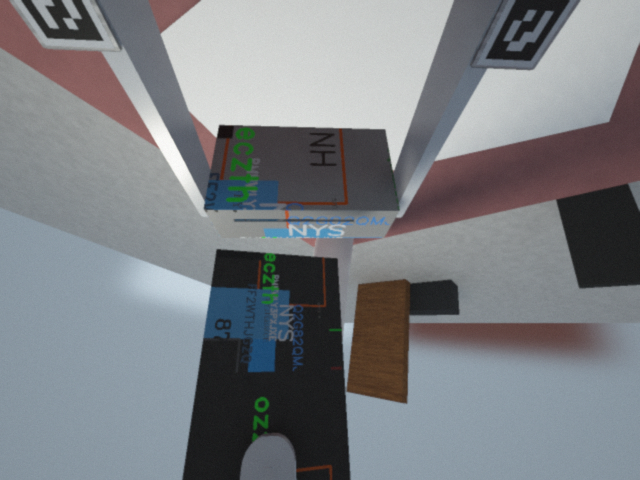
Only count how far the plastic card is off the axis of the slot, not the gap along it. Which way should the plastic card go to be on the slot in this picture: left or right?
right

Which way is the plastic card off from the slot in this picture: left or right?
left

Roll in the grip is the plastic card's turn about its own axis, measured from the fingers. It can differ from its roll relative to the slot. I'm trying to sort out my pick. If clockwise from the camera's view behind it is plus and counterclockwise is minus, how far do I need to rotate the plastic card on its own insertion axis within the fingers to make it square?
-12°

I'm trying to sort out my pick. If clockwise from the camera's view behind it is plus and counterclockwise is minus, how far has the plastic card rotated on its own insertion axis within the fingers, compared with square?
12°

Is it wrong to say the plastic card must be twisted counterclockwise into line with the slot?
No

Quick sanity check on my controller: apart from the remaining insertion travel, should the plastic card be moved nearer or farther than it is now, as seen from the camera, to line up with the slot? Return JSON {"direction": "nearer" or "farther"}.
{"direction": "nearer"}

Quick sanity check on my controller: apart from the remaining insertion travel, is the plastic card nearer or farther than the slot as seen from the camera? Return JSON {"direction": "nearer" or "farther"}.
{"direction": "farther"}
